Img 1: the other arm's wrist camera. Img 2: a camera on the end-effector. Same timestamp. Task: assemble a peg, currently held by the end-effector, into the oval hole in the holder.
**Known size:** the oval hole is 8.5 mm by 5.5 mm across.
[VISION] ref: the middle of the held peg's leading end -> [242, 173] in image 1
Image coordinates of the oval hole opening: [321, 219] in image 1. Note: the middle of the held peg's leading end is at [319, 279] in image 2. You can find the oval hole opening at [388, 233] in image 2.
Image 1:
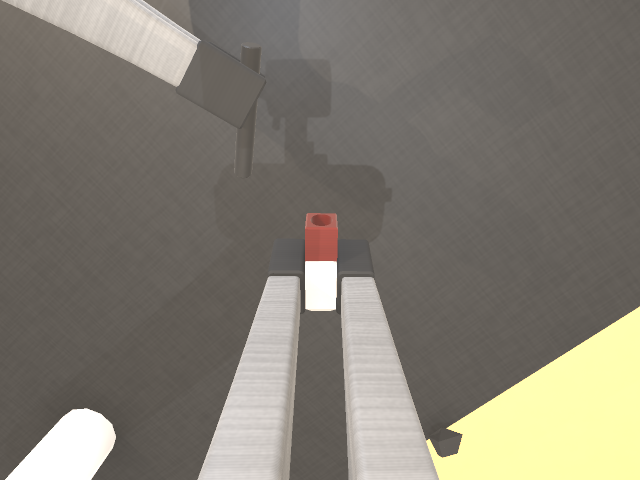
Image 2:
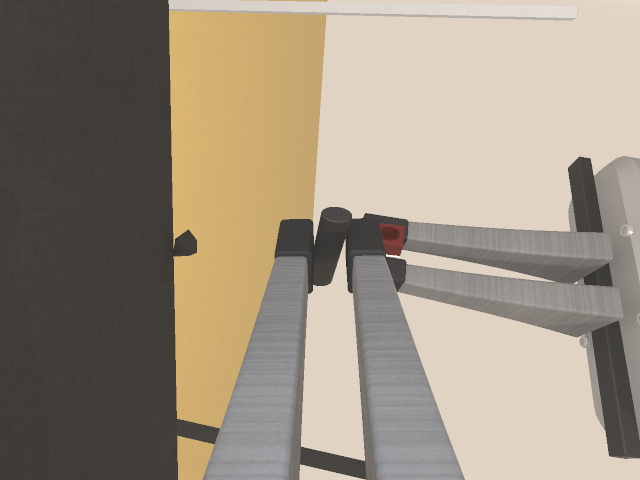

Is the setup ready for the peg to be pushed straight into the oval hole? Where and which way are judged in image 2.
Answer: Not yet. Tilt the peg's rear end 8° left and 8° toward the camera, pivoting on its tip. Roll it 8° clockwise, as seen from its rear end. Move the peg 21.4 mm right and 22.8 mm away from the camera. Then slide it straight in.
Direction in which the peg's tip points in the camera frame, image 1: [-0.15, 0.85, 0.51]
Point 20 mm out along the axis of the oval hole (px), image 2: [395, 203]
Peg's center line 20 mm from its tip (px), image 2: [328, 245]
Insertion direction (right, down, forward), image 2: [0.03, 0.46, 0.89]
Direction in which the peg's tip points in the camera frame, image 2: [-0.13, 0.56, 0.82]
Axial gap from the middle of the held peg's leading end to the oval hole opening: 6.4 mm
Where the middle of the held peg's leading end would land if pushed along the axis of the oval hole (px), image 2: [319, 286]
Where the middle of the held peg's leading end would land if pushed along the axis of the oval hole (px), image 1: [244, 194]
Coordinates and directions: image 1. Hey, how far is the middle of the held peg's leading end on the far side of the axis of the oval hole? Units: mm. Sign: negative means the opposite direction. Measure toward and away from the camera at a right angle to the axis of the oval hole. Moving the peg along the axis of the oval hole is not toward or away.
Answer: +23.5
